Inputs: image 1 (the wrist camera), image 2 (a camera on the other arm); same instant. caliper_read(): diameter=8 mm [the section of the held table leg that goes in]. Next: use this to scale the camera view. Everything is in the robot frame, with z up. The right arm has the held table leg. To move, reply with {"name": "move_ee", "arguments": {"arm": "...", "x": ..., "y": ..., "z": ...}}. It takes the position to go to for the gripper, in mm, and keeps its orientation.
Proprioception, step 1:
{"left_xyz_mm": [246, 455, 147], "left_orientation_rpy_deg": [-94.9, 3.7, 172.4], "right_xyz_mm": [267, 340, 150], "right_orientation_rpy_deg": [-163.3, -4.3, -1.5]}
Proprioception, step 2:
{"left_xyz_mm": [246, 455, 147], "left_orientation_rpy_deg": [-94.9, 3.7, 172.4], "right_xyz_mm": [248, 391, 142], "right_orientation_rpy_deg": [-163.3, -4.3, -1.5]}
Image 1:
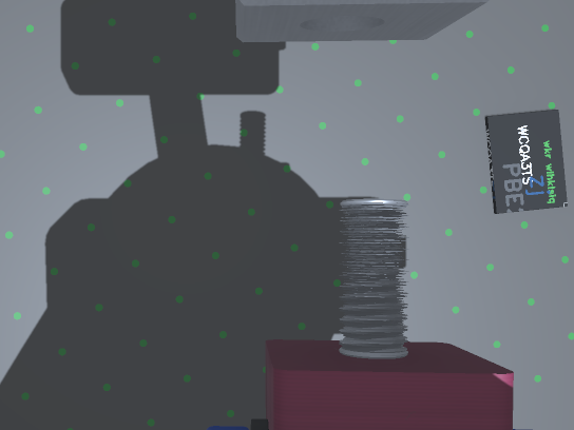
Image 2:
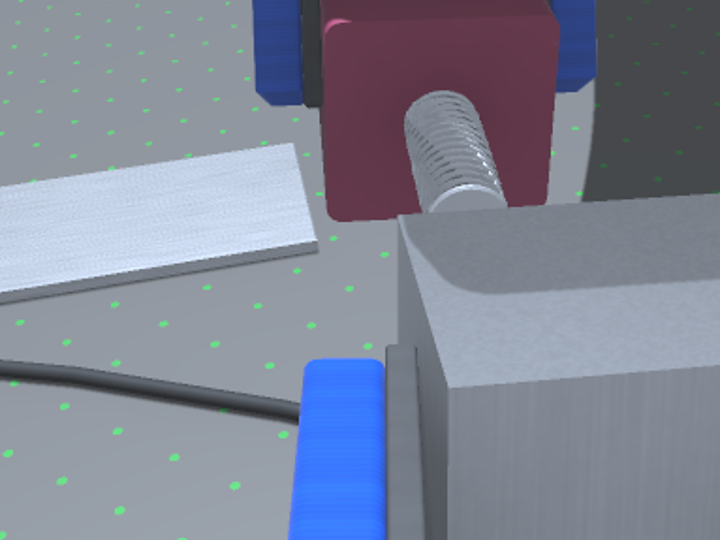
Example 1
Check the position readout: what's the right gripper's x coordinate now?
248 mm
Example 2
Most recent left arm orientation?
[-94.9, 3.7, 172.4]
